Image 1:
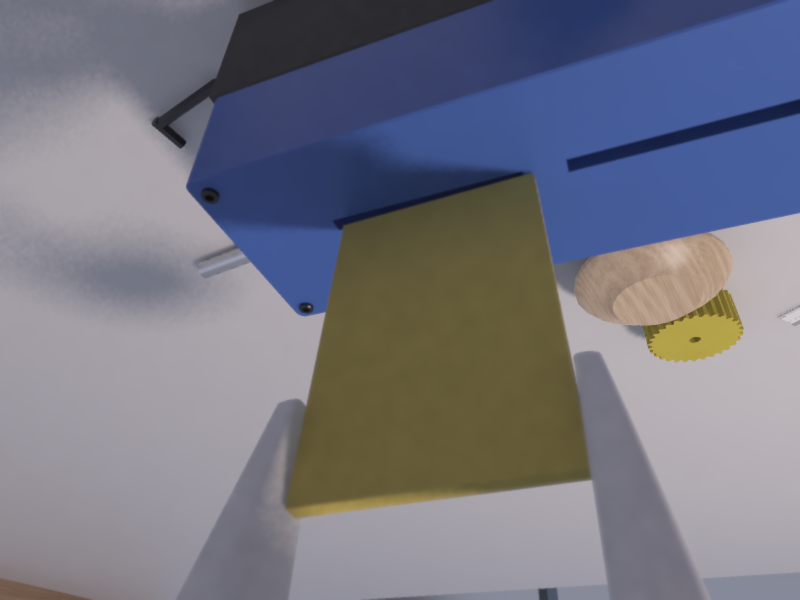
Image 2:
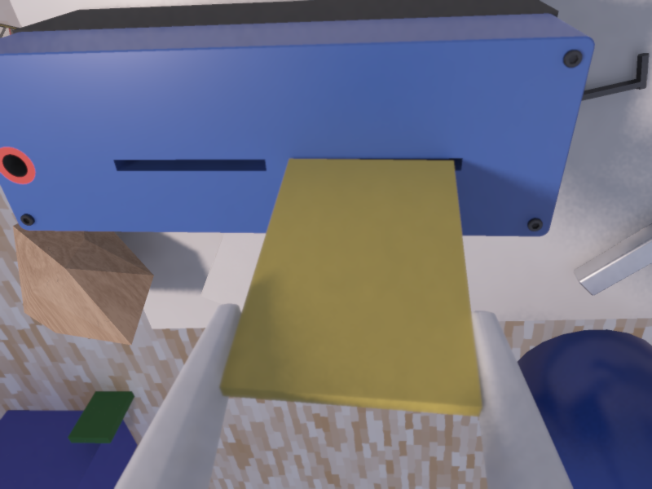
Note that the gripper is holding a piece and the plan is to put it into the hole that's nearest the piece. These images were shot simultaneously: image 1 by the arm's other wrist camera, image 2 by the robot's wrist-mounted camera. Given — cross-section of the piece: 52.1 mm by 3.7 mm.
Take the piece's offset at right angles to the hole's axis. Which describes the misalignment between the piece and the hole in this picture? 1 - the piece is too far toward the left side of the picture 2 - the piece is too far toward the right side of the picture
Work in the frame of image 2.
1
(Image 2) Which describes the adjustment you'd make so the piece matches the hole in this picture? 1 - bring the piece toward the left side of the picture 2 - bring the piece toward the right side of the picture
2
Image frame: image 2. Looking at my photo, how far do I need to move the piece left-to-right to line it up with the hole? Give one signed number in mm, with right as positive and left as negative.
+2.9 mm
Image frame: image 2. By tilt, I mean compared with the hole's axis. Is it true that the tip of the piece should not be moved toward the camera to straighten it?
Yes
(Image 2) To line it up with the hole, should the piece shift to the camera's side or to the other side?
the other side
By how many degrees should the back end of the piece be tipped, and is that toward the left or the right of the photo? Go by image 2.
2°, toward the right.
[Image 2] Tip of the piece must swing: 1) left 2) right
1
